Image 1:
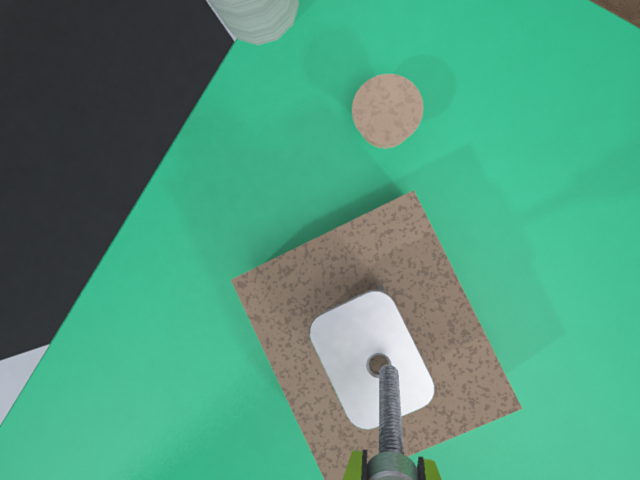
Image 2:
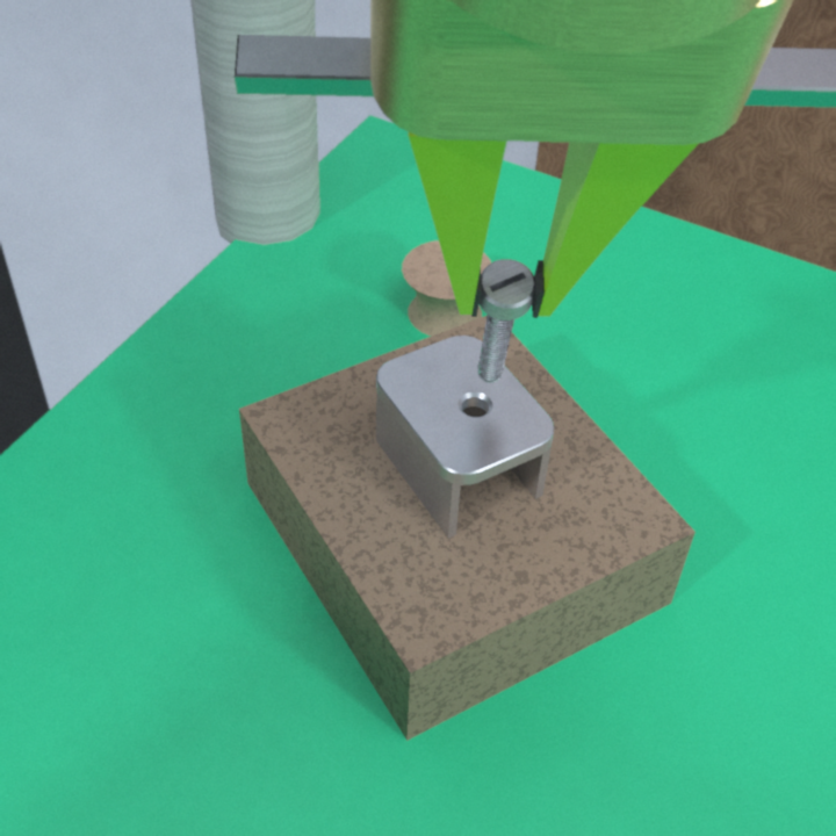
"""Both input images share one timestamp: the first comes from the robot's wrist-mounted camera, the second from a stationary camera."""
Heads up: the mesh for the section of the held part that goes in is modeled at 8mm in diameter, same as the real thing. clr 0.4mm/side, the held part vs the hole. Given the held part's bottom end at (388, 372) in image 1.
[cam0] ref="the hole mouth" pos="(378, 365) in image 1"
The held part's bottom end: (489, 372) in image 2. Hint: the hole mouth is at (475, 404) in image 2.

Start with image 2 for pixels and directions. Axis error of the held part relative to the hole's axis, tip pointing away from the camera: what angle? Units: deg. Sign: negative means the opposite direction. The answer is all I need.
+19
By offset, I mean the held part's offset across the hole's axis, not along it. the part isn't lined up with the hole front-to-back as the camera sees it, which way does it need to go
forward, toward the camera
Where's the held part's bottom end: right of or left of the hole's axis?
right
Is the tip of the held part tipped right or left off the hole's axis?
left
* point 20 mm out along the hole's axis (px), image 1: (379, 381)
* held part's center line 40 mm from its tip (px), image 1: (391, 452)
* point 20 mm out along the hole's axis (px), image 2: (479, 359)
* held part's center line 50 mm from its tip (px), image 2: (506, 290)
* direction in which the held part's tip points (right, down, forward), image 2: [-0.03, 0.40, 0.91]
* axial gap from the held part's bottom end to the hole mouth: 13.1 mm
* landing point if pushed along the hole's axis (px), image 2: (486, 401)
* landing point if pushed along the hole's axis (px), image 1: (387, 362)
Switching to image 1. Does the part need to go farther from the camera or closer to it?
Farther from the camera, by 0.9 mm.
